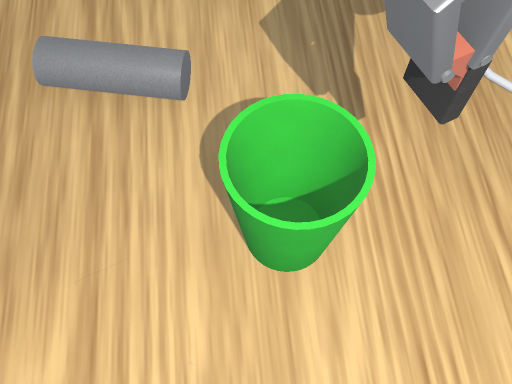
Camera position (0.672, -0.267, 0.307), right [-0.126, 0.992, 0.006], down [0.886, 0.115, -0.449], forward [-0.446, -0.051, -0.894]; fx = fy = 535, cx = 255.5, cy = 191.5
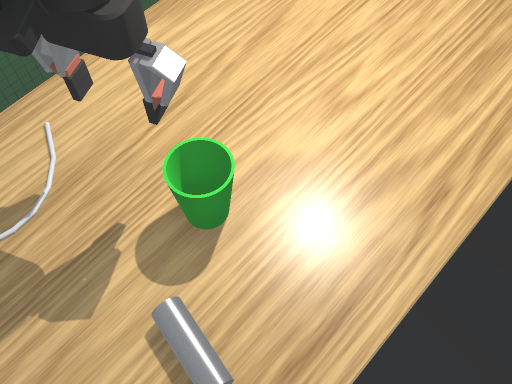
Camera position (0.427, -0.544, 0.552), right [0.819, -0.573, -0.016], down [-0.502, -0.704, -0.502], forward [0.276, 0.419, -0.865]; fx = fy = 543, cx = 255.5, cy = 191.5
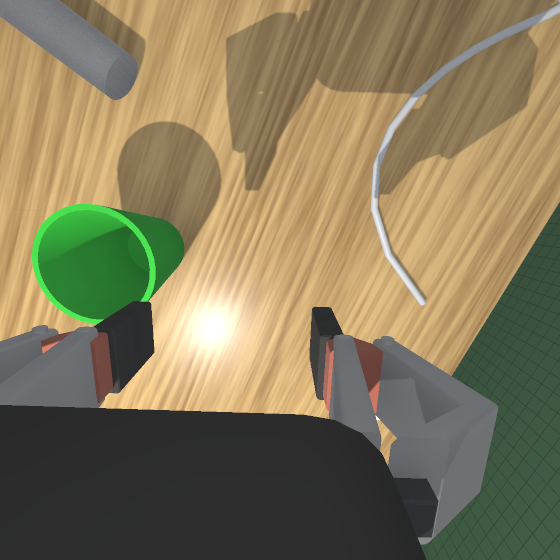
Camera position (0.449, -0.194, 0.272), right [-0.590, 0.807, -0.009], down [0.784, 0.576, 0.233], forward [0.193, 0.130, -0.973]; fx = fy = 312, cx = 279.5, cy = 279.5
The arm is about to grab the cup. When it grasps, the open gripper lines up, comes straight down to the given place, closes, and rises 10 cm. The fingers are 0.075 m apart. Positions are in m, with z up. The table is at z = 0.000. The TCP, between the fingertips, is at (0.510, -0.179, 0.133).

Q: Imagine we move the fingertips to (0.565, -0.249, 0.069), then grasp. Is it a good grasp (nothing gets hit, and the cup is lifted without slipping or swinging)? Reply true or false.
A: true

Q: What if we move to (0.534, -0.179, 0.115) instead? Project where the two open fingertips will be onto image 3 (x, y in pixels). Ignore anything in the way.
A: (144, 348) and (281, 352)

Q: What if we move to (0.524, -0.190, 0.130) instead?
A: (123, 333) and (275, 337)

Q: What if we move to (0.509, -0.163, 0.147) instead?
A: (173, 357) and (343, 363)

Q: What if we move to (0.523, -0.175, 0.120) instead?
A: (158, 341) and (300, 345)

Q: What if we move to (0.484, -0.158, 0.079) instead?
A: (237, 282) and (354, 286)

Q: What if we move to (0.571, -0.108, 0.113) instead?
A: (216, 454) and (339, 458)

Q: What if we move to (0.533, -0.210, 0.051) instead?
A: (146, 284) and (248, 288)

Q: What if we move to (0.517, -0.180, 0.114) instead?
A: (159, 322) and (298, 327)
